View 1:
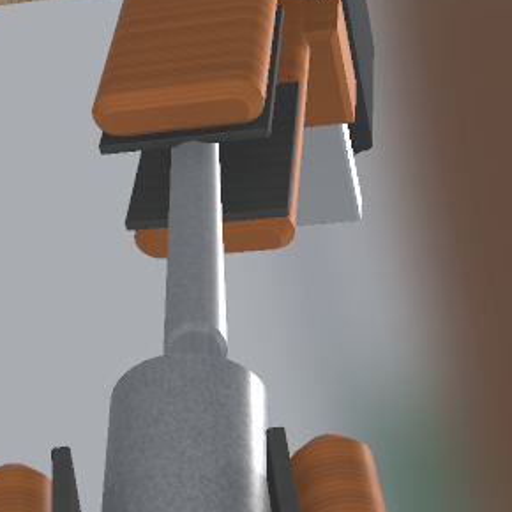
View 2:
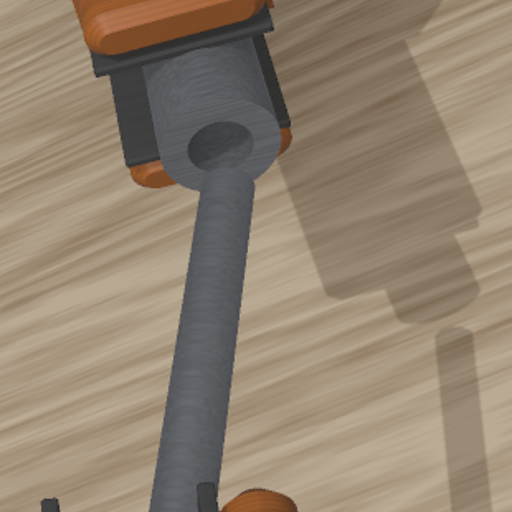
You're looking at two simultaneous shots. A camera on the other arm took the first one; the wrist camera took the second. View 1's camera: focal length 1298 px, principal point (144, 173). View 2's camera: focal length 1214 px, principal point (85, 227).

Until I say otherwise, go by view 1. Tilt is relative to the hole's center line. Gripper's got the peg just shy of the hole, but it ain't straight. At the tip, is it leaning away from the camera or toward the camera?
Toward
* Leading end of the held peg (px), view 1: (195, 353)
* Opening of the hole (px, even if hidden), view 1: (190, 406)
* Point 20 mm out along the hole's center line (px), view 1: (193, 231)
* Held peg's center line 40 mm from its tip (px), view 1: (195, 157)
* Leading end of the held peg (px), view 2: (228, 181)
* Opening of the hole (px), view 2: (220, 147)
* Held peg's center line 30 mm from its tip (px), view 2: (190, 450)
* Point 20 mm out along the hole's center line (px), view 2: (257, 293)
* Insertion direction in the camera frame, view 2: [-0.08, -0.70, 0.71]
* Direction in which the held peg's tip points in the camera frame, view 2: [0.18, -0.75, 0.63]
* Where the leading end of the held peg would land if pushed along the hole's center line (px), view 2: (219, 144)
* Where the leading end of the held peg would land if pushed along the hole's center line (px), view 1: (194, 406)
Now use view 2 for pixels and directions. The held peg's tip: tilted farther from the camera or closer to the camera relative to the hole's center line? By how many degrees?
Closer, 1°
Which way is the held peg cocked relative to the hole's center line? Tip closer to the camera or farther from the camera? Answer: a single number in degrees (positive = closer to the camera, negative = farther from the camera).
1
